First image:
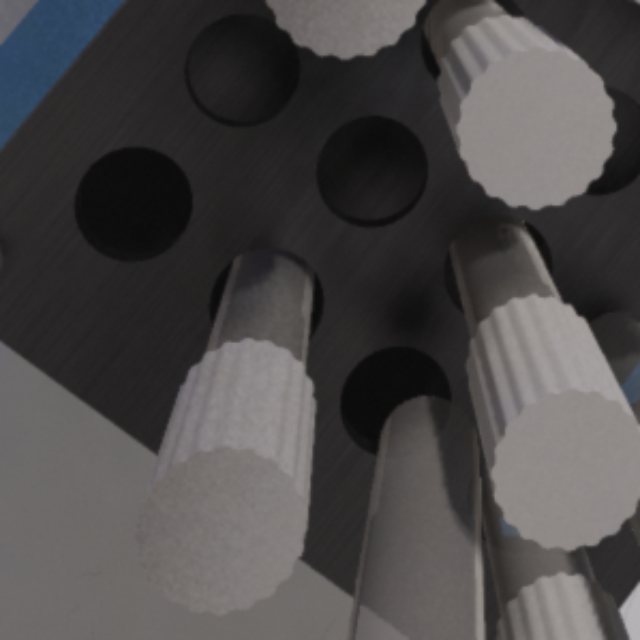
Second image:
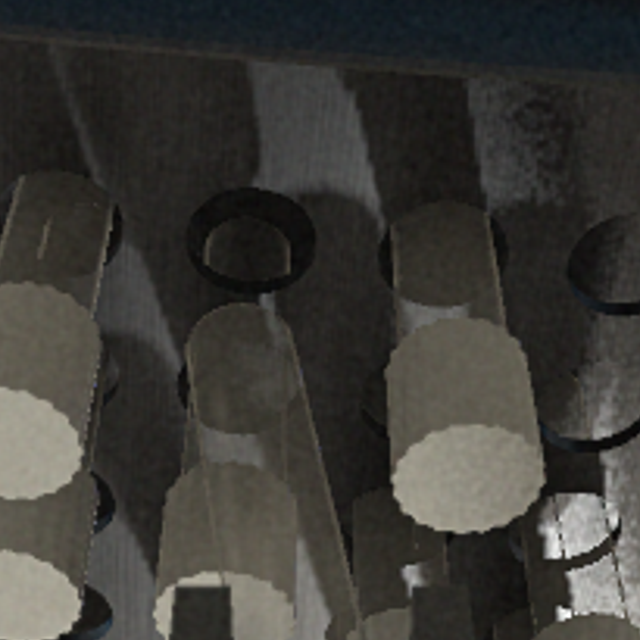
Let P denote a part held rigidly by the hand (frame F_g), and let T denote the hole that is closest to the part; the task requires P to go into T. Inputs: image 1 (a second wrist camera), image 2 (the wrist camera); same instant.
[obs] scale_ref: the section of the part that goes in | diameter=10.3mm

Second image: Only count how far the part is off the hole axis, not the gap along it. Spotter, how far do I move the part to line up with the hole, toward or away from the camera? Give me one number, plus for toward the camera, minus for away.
+4.0 mm
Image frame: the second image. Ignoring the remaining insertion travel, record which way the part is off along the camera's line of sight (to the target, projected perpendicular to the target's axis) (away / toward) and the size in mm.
Away, 4.0 mm
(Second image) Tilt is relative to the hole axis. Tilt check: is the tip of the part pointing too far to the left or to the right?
left
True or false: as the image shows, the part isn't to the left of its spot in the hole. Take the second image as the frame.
False
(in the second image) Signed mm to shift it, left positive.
-0.6 mm
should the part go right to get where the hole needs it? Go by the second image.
yes
